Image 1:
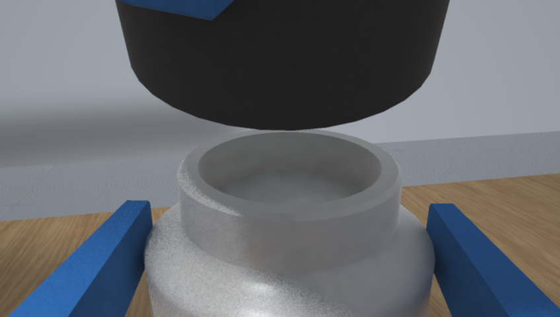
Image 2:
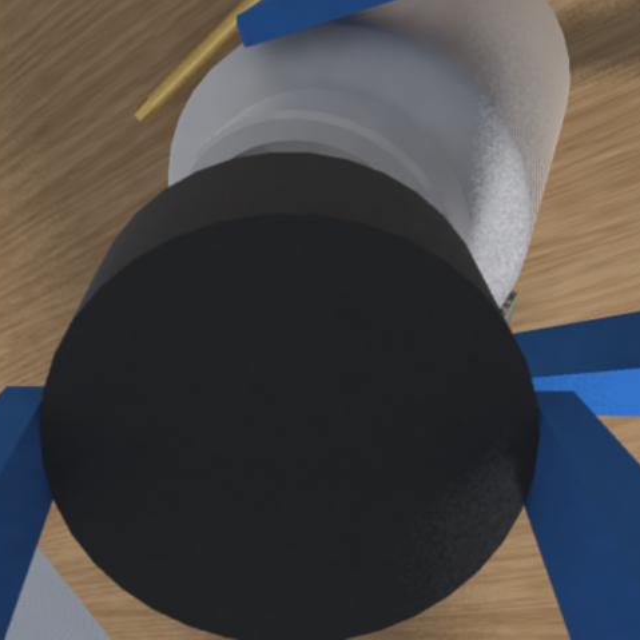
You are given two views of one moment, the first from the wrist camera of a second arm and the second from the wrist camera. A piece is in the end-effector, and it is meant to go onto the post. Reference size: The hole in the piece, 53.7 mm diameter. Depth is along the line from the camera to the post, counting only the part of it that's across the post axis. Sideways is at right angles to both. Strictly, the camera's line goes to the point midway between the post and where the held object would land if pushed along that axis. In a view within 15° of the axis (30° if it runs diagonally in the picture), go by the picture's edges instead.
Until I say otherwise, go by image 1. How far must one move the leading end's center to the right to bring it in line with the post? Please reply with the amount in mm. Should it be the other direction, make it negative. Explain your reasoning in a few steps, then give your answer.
Leading end at (281,38), post at (289,161)
Gap along the axis ≈ 29.1 mm
Pushed straight on, it lands at (281,172)
Its miss has a component of 8.0 px to the left
Scale that way ≈ 4.41 px/mm
Offset = 8.0 / 4.41 = 1.8 mm
Answer: 1.8
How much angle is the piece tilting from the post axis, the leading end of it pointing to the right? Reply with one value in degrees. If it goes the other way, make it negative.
0
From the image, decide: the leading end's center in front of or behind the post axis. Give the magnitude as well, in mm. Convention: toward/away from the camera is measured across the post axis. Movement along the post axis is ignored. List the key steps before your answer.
Image 1: leading end at (281,38), post at (289,161)
Image 2: leading end at (287,351), post at (305,258)
Let g be the gap along the axis, d the offset away from image 1's camera, and s the offset to the right in image 1
s ≈ -1.8 mm
In image 1 it looks 24.4 mm out along the axis: 0.92 g + 0.39 d = 24.4
In image 2 it looks 5.4 mm across the axis (right is positive): -0.63 d - 0.78 s = 5.4
Solving: g = 29.2 mm, d = -6.3 mm
Answer: In front, 6.3 mm
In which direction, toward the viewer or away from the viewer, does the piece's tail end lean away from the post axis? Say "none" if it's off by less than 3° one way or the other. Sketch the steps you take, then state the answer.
If it were straight, the piece would be seen about 82° from end-on
It's seen about 62° from end-on
Its tail end leans 82 - 62 = 20° toward the viewer, so its leading end points away from the viewer
Answer: Toward
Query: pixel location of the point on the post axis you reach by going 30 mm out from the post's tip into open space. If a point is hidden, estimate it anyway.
(290,29)
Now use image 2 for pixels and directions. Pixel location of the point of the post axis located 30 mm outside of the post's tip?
(242,350)
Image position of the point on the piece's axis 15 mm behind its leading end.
(287,402)
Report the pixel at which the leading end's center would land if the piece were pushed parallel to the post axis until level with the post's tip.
(342,261)
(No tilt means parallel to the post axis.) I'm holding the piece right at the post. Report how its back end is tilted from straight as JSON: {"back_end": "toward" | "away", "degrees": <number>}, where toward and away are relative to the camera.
{"back_end": "toward", "degrees": 16}
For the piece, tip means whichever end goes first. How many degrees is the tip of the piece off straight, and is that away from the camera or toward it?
16°, away from the camera
